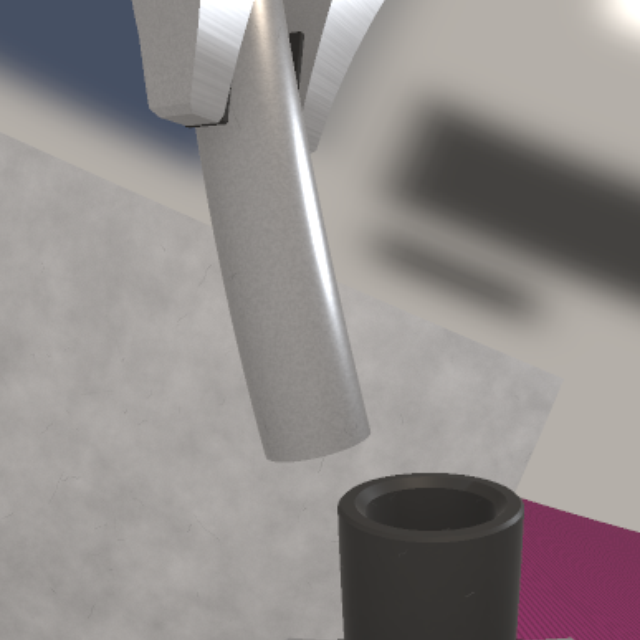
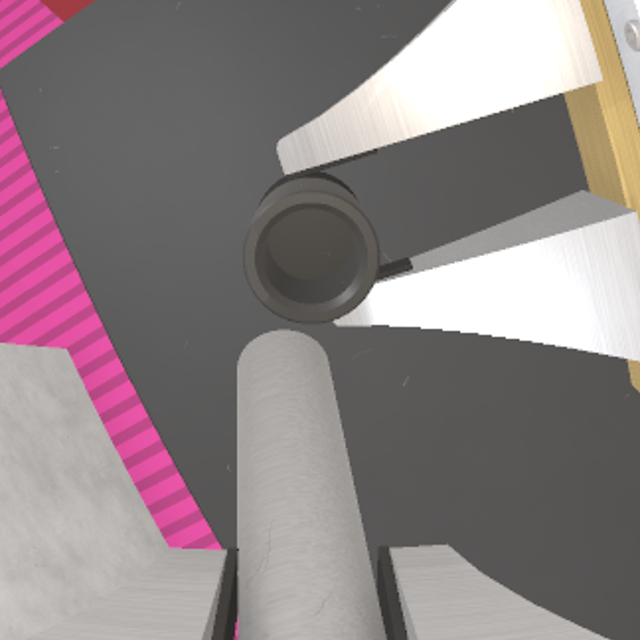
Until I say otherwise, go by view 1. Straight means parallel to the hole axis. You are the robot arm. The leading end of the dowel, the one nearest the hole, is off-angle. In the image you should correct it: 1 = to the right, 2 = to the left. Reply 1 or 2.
2
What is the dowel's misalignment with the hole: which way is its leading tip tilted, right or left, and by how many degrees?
Right, 12 degrees
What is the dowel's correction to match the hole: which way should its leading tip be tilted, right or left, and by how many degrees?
Left, 12 degrees
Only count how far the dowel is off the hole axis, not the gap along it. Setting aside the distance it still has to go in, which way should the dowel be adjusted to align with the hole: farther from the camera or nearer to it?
Nearer
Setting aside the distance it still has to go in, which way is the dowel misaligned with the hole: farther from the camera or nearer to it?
Farther
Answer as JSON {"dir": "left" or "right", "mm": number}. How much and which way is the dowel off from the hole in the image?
{"dir": "left", "mm": 13.0}
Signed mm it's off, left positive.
13.0 mm
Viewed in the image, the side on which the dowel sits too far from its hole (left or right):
Left
